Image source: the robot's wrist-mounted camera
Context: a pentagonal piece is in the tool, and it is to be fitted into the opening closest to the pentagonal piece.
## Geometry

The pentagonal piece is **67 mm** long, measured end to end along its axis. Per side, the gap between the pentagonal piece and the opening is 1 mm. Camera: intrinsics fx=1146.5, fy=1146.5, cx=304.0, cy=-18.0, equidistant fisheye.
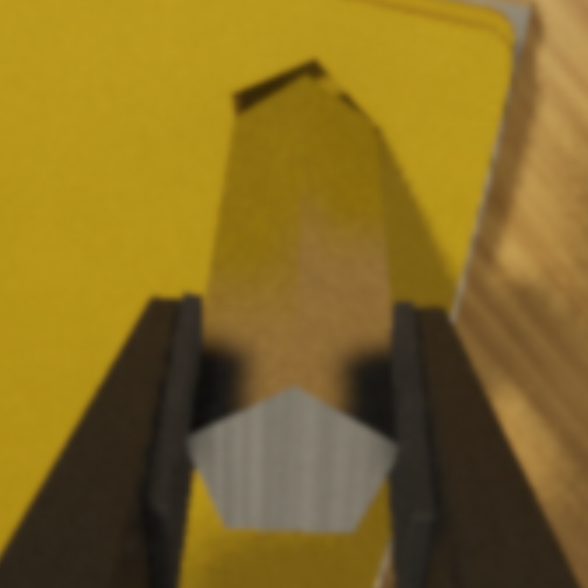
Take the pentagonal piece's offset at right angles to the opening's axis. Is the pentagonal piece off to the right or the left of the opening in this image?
The right
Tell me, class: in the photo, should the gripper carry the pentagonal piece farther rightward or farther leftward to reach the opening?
It should carry it farther leftward.
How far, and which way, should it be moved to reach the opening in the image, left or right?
1.3 mm left
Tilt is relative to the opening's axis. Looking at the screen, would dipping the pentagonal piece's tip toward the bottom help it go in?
Yes
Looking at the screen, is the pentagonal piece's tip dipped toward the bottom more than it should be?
No
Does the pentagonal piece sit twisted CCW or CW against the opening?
It sits twisted 8° CCW.
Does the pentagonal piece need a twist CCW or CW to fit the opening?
It needs an 8° twist CW.
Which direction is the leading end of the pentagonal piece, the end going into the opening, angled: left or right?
left
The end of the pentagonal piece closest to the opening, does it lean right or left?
It leans left.
